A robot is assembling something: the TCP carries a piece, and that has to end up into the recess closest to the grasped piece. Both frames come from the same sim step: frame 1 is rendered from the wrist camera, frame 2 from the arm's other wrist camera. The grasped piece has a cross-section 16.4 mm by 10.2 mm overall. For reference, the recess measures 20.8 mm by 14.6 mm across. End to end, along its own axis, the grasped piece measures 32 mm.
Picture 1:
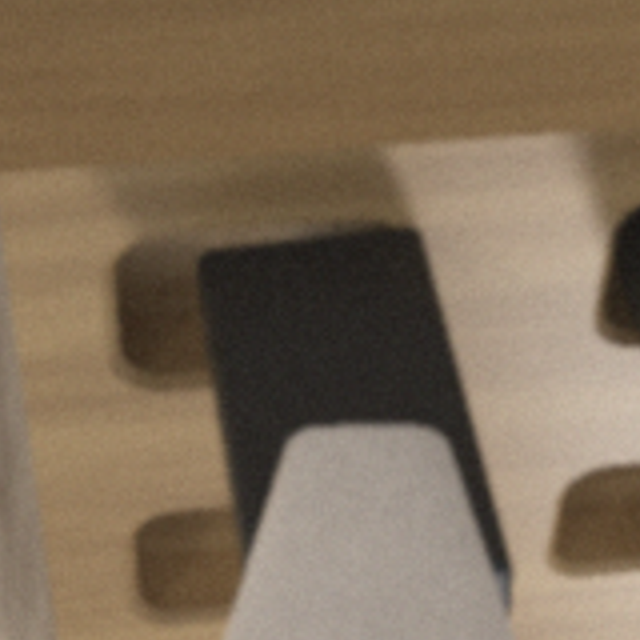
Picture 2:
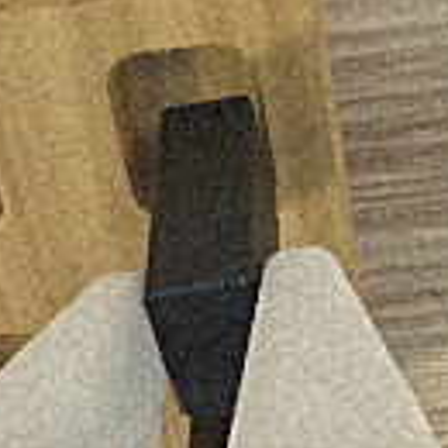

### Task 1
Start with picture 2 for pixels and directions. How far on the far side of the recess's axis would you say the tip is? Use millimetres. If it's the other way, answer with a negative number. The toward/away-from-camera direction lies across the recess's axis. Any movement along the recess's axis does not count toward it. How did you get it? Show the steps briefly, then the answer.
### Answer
Picture 2: tip at [220, 160], recess at [193, 134]
Picture 1: tip at [311, 284], recess at [260, 308]
Let g be the gap along the axis, d the offset away from picture 2's camera, and s the offset to the right in picture 2
s ≈ 3.2 mm
In picture 2 it looks 2.6 mm out along the axis: 0.56 g + 0.83 d - 0.02 s = 2.6
In picture 1 it looks 3.9 mm across the axis (right is positive): 0.93 d + 0.37 s = 3.9
Solving: g = 0.4 mm, d = 2.9 mm
Final answer: 2.9
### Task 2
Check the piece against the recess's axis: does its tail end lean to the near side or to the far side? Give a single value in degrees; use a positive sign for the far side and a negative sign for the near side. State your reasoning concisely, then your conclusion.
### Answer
Tip at [220, 160]
30 mm back along its center line: [215, 342]
If it were straight, that would be at [207, 344]
The difference has a component of 3.1 px to the near side
At about 7.93 px/mm, that's 3.1 / 7.93 = 0.4 mm
Its tail end leans asin(0.4 / 30) = 1° that way, so its tip points to the far side
Final answer: -1
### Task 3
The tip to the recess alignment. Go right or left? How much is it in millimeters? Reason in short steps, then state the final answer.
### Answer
Tip at [220, 160], recess at [193, 134]
Gap along the axis ≈ 0.3 mm
Pushed straight in, it lands at [220, 159]
Its miss has a component of 29.1 px right
Scale that way ≈ 9.13 px/mm
Offset = 29.1 / 9.13 = 3.2 mm
Final answer: Left, 3.2 mm
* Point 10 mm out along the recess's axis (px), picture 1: [280, 410]
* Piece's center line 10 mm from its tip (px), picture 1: [332, 383]
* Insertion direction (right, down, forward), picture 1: [-0.21, -0.79, 0.57]
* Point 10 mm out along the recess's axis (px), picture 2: [187, 188]
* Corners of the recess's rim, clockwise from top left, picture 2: [108, 61], [244, 44], [273, 203], [146, 217]
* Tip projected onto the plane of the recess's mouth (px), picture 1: [310, 281]
